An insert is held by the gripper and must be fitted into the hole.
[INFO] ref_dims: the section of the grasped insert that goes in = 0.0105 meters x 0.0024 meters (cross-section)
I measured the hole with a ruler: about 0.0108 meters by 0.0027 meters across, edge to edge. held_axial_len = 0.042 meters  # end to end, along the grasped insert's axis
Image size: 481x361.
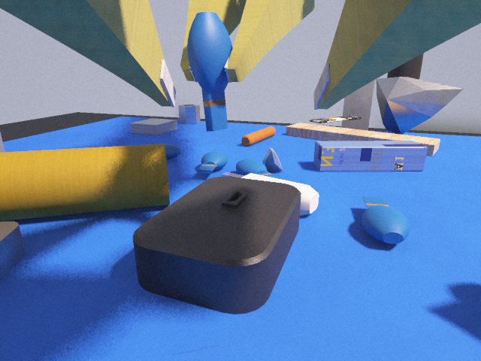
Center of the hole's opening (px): [235, 196]
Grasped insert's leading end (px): [218, 129]
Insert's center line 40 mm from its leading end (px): [207, 18]
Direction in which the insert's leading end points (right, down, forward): [0.09, 0.96, 0.27]
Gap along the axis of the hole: 27 mm
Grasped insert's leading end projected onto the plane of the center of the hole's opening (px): [220, 194]
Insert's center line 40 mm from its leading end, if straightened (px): [216, 16]

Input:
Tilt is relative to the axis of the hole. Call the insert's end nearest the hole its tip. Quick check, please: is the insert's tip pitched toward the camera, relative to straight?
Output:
Yes

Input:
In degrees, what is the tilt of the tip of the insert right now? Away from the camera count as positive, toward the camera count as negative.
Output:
-4°

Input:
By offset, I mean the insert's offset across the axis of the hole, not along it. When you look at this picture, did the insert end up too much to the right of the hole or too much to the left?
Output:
left

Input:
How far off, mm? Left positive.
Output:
6 mm

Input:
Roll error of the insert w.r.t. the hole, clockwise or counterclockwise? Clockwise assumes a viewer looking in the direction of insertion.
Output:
Clockwise

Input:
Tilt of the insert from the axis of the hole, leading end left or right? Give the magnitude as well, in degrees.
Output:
Right, 5°

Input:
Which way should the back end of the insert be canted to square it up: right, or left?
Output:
It should be canted right.

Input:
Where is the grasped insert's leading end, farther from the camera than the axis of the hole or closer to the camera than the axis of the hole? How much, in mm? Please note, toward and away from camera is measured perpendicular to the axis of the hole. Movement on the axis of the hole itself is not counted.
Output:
Farther, 3 mm
